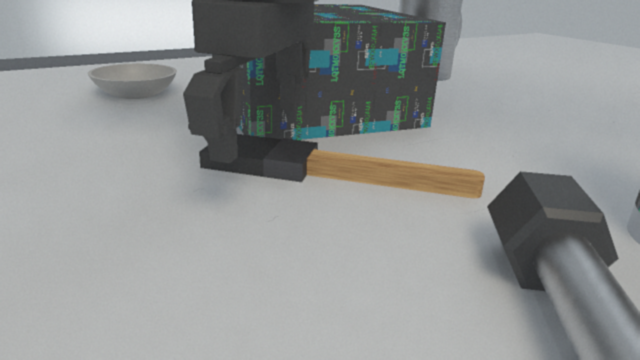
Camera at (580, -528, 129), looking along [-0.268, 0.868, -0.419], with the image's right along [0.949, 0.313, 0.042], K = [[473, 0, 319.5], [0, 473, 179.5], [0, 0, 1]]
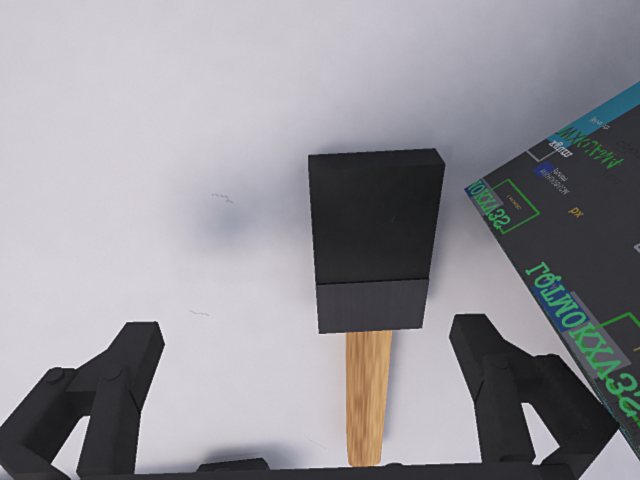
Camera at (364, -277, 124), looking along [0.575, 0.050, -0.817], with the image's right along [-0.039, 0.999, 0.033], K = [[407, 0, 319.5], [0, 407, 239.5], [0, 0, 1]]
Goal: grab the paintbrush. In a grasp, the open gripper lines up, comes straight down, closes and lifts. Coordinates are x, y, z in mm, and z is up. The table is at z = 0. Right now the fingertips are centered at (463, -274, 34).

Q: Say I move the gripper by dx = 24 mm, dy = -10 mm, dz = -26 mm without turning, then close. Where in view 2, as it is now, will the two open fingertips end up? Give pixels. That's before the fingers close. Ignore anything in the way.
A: (166, 325) and (395, 320)

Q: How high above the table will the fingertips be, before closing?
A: 8 mm

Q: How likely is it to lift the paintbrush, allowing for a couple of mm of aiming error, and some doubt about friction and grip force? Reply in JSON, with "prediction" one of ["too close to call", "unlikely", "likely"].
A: {"prediction": "unlikely"}

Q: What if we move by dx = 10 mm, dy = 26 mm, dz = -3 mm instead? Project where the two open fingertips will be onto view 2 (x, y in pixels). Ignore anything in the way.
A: (247, 346) and (515, 339)

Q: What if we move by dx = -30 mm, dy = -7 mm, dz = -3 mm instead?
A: (120, 251) and (447, 245)

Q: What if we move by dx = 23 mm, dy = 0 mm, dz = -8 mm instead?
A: (179, 359) and (431, 353)

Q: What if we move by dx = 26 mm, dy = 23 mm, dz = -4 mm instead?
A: (243, 373) and (494, 366)

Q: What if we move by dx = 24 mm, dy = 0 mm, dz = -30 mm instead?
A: (193, 317) and (417, 311)

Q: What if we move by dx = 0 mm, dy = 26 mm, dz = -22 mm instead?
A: (251, 287) and (502, 282)
